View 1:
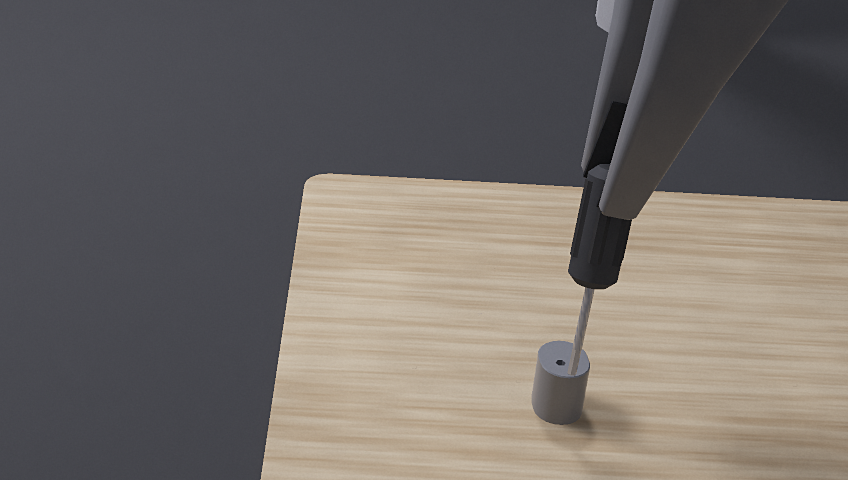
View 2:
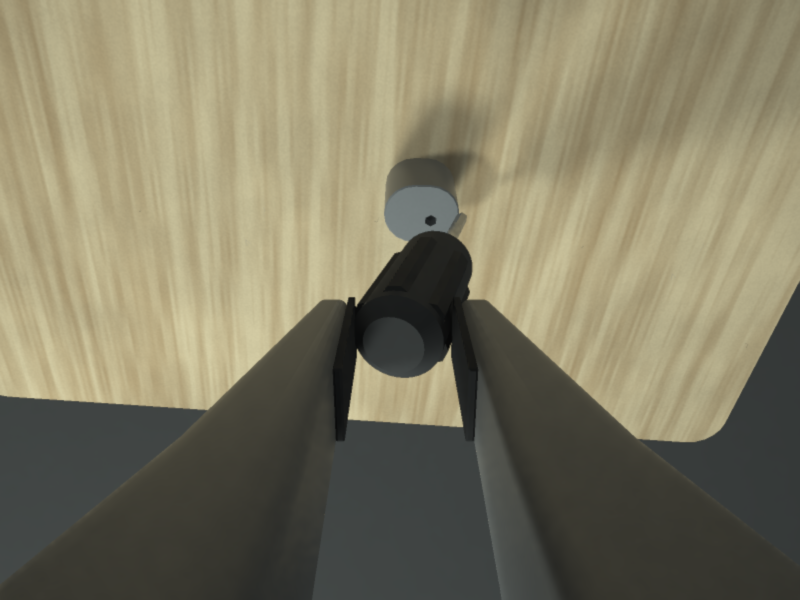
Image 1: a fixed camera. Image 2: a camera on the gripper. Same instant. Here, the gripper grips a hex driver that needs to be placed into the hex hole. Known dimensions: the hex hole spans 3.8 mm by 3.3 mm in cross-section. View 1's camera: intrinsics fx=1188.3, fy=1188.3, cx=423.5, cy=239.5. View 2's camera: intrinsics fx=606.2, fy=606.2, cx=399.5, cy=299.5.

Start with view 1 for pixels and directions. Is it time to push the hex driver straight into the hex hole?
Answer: Not yet. Tilt the hex driver's rear end 2° left and 16° to the near side, pivoting on its tip. Shift the hex driver 4.6 mm left and 8.1 mm to the far side. Then slide it straight in.
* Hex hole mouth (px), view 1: [560, 362]
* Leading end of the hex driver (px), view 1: [571, 374]
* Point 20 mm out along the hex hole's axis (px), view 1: [567, 319]
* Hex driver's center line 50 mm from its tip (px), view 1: [599, 244]
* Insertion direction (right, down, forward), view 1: [-0.07, 0.85, 0.53]
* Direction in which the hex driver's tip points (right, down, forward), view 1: [-0.16, 0.95, 0.28]
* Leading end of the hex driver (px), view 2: [461, 217]
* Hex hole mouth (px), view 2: [430, 220]
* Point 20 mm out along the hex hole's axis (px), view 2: [433, 252]
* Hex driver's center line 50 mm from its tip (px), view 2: [425, 285]
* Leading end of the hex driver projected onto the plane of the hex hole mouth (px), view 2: [461, 214]
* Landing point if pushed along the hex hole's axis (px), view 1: [570, 378]

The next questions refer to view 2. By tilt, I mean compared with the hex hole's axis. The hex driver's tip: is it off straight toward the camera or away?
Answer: Away, by 9°.

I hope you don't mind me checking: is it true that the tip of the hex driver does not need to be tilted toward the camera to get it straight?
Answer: No
